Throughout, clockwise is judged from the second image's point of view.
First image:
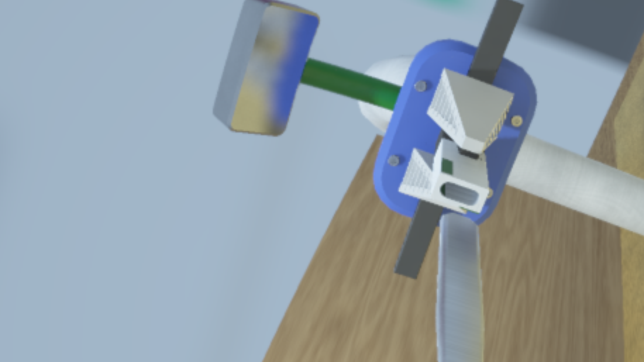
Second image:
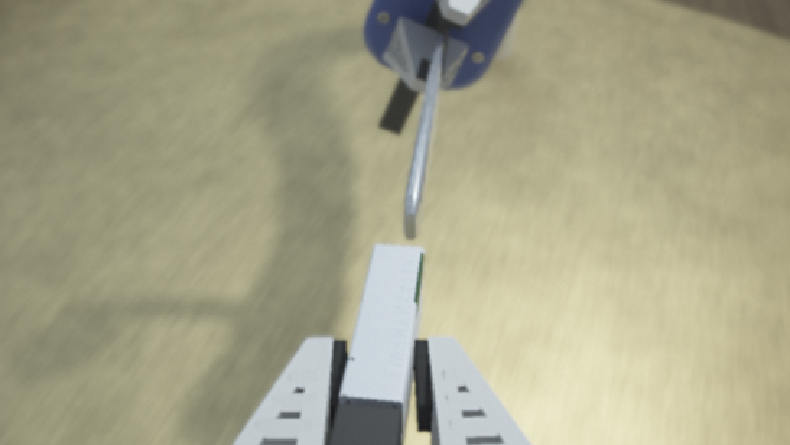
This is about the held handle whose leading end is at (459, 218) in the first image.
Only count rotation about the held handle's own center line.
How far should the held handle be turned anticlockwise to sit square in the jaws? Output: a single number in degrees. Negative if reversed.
-21

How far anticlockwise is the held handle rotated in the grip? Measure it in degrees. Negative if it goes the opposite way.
21

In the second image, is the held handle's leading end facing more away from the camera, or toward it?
toward
